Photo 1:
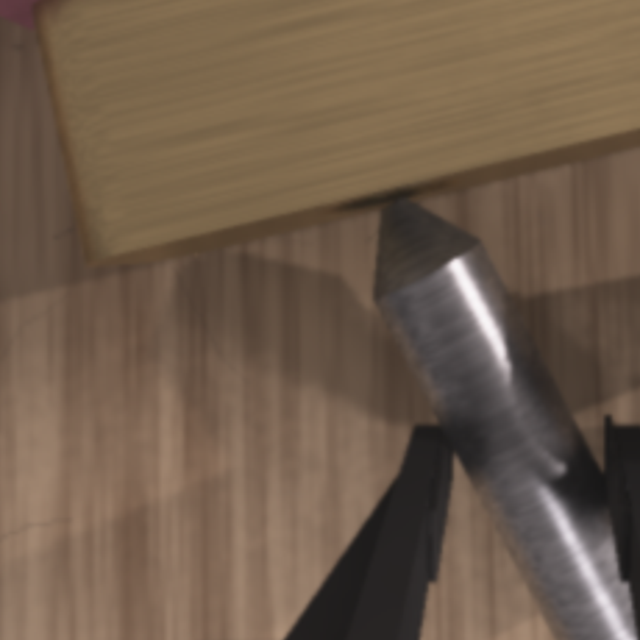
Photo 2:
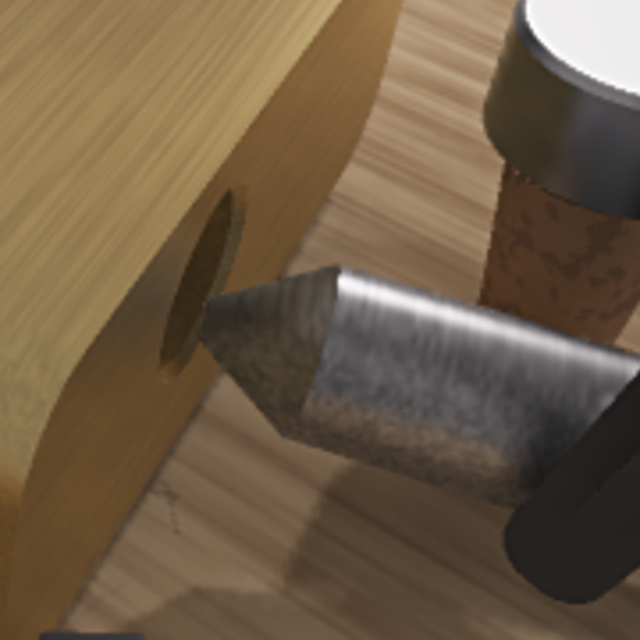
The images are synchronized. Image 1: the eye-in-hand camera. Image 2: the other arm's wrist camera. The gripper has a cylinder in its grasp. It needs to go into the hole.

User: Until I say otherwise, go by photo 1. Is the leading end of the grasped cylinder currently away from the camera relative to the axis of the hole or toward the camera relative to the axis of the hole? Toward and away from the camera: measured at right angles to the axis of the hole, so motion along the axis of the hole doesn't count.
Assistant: away
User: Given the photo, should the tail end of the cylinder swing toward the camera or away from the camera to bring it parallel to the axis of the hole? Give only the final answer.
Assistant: toward
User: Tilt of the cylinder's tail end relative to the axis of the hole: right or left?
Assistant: right
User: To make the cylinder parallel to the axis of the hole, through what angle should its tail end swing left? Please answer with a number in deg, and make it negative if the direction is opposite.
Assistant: 14
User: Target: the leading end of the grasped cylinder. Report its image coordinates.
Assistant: (392, 203)
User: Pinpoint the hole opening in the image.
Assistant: (392, 196)
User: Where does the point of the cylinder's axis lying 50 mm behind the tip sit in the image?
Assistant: (558, 517)
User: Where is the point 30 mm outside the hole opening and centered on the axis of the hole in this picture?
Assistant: (444, 416)
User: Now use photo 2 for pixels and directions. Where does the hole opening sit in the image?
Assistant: (204, 283)
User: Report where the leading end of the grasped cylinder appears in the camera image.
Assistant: (202, 318)
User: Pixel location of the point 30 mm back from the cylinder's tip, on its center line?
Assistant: (524, 416)
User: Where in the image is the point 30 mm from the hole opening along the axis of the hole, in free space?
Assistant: (533, 407)
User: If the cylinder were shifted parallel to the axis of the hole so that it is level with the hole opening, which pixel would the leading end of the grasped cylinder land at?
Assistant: (196, 315)
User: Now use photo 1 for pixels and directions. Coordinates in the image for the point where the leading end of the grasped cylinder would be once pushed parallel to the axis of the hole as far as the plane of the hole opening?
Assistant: (391, 198)
